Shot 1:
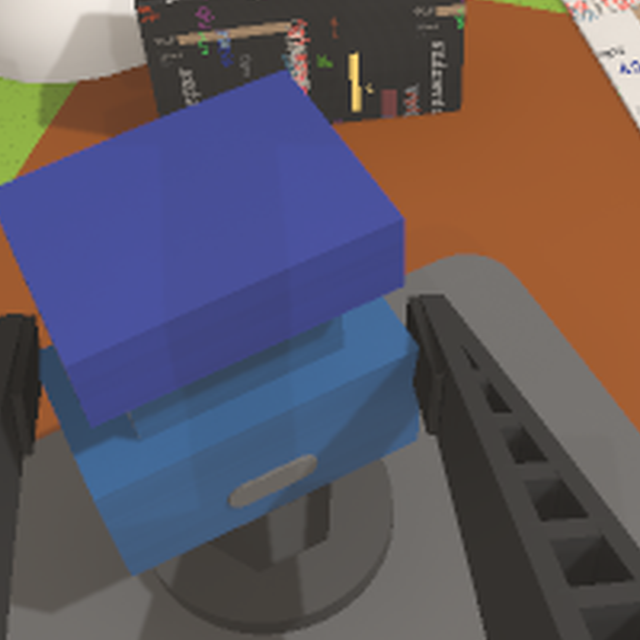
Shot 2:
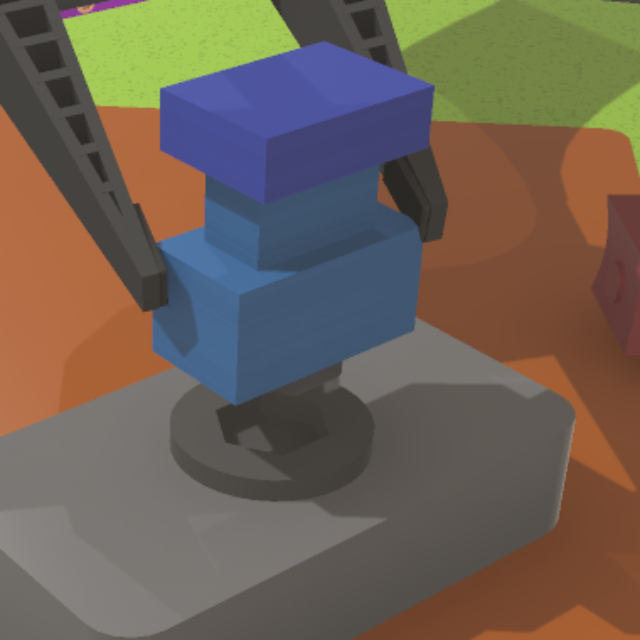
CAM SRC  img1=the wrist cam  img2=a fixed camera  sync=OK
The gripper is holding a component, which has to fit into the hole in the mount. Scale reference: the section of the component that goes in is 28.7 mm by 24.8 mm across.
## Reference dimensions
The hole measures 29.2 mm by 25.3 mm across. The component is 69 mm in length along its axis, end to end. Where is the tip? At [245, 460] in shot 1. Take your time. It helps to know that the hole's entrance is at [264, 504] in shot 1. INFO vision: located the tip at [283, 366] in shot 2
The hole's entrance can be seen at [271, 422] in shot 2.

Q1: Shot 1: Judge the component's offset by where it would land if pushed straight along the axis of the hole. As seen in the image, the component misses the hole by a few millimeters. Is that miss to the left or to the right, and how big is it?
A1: To the left, 1.8 mm

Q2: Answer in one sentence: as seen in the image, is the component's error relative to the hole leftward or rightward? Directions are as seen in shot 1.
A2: Its error is leftward.

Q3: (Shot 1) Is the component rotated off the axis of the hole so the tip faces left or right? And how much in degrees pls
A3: 0 deg

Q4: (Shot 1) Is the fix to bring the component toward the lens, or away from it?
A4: Toward the lens, 1.1 mm.
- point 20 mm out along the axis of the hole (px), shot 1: [253, 452]
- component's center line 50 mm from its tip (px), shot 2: [293, 169]
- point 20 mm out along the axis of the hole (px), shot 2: [275, 350]
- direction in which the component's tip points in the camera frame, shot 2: [0.01, 0.82, 0.58]
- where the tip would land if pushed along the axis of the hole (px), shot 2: [280, 422]
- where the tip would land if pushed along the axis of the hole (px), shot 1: [254, 501]

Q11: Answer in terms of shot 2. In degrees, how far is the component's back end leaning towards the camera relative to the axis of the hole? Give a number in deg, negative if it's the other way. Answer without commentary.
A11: 0

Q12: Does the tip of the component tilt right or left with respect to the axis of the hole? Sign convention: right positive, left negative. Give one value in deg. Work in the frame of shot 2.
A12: 0
